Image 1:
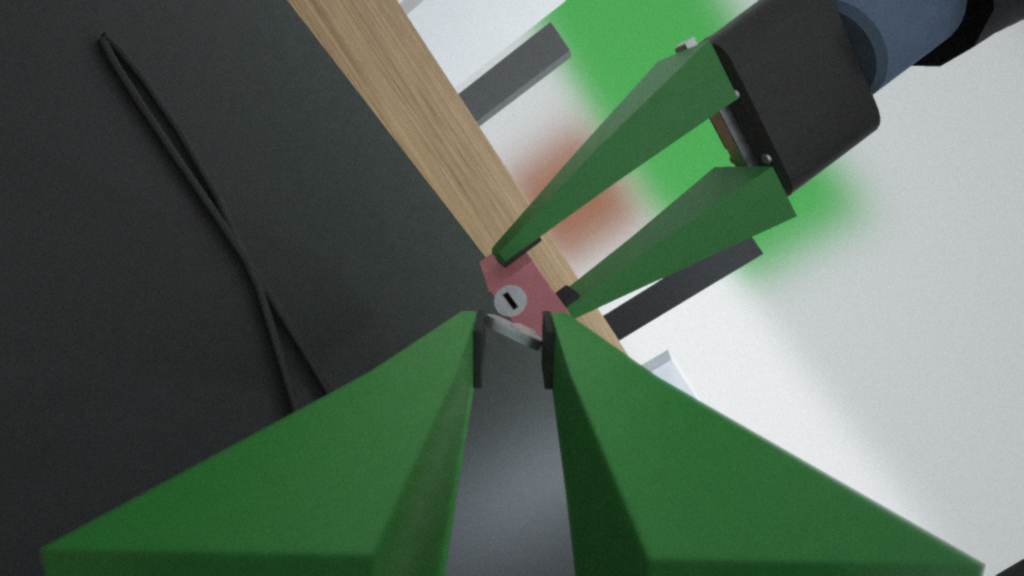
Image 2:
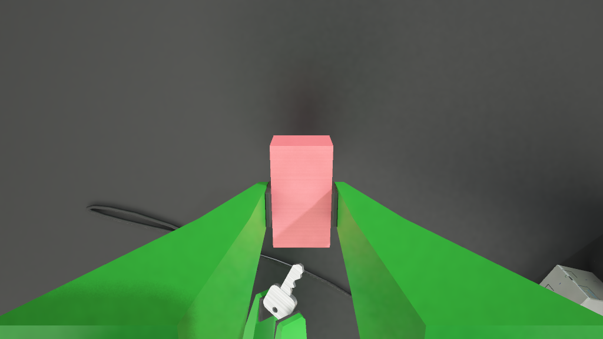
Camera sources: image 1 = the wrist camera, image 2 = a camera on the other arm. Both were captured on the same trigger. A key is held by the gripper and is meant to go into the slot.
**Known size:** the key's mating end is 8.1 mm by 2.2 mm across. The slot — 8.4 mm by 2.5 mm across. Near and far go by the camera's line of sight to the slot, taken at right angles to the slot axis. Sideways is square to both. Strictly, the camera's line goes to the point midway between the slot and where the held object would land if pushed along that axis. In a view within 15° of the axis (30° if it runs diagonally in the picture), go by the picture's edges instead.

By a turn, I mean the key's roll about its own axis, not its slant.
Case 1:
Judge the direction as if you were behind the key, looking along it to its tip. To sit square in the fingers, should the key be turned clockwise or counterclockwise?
Counterclockwise
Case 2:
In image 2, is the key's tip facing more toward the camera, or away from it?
Toward
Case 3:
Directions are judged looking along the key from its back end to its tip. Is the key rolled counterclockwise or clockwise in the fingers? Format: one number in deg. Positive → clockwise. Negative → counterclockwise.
25
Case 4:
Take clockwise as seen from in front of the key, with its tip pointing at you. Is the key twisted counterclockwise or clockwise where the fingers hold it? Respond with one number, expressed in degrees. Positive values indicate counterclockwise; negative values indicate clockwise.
25
